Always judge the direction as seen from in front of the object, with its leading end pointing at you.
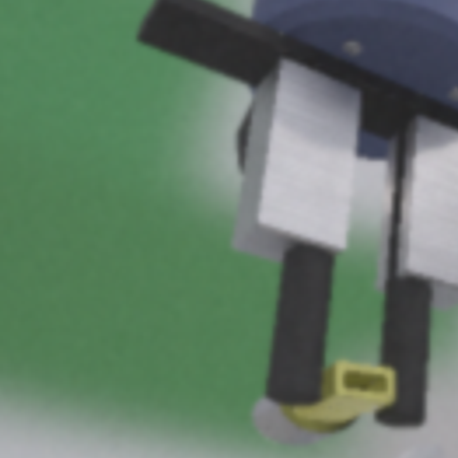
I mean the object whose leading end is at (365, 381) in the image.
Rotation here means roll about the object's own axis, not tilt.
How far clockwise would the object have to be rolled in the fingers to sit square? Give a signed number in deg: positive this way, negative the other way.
4.9
